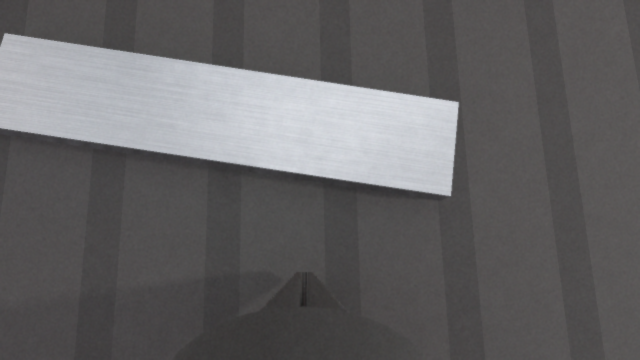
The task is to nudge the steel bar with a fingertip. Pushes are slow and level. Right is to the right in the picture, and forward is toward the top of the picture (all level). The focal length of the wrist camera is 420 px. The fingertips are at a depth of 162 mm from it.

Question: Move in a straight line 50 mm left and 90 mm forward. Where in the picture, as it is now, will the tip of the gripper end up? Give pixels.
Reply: (189, 59)

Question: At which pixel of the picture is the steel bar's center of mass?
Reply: (225, 118)

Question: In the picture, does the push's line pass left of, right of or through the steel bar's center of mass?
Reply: Through it

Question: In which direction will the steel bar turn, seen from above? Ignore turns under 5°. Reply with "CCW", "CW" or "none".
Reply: none
